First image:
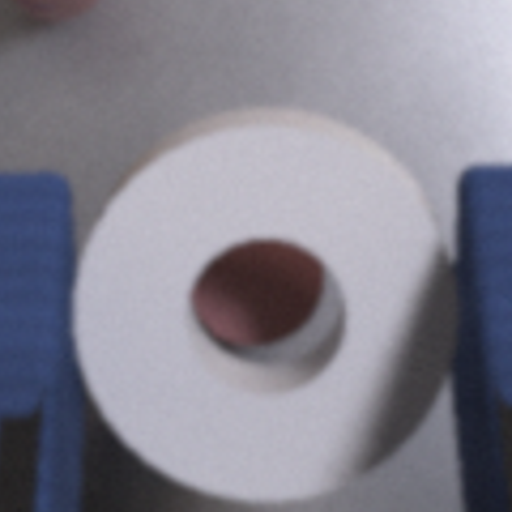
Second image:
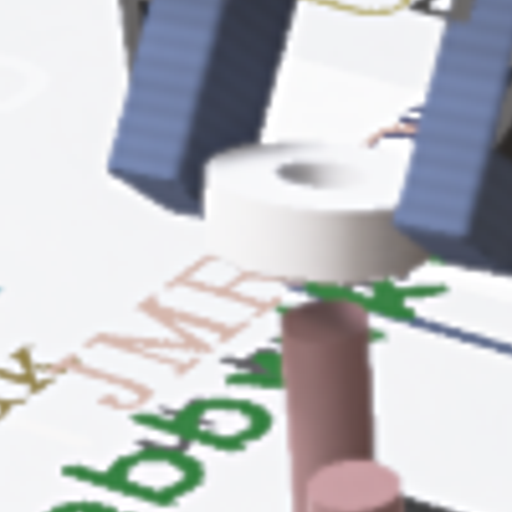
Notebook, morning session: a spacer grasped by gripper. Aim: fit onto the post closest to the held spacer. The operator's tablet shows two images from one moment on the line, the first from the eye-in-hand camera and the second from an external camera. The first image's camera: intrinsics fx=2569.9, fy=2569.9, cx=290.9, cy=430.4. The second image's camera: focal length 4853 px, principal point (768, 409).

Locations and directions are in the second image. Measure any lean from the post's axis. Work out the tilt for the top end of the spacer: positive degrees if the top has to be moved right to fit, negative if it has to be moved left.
-6°
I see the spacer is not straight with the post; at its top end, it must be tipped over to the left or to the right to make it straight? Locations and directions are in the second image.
It must be tipped to the left.
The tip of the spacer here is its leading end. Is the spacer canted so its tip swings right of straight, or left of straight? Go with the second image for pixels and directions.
Left
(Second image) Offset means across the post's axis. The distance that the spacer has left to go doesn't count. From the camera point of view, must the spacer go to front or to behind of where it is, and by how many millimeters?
To front, 1.1 mm
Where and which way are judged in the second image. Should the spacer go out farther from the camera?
No
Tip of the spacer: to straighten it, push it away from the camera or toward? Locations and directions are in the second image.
Away
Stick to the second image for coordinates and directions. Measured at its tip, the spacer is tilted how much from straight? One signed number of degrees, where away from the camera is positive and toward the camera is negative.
-11°
